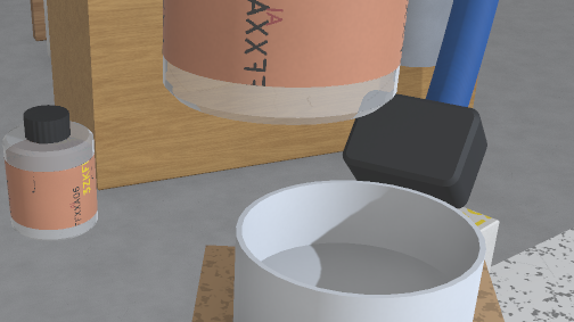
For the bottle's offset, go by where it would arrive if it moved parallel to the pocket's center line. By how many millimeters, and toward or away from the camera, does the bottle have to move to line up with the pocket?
5.3 mm toward the camera.
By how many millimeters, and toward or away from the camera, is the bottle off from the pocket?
5.3 mm away from the camera.
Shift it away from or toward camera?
Toward
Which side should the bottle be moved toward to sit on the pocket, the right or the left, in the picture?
right
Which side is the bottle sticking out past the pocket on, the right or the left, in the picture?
left
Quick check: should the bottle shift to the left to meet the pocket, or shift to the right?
It should shift to the right.
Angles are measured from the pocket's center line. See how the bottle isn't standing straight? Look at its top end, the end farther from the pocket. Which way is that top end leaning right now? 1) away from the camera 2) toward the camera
1
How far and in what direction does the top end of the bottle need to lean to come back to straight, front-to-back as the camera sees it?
3° toward the camera
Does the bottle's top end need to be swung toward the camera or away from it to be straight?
The top end needs to be swung toward the camera.
